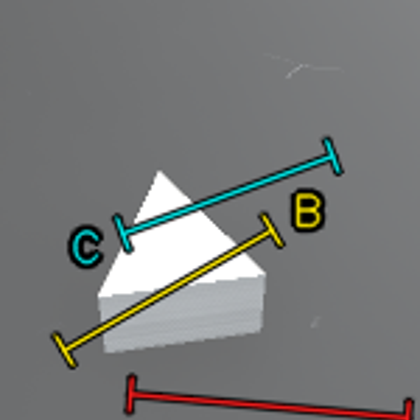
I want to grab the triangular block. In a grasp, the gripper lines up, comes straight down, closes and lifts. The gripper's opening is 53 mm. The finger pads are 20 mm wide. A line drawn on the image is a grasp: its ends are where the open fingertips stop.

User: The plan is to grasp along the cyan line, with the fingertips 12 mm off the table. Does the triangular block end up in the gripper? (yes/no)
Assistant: no
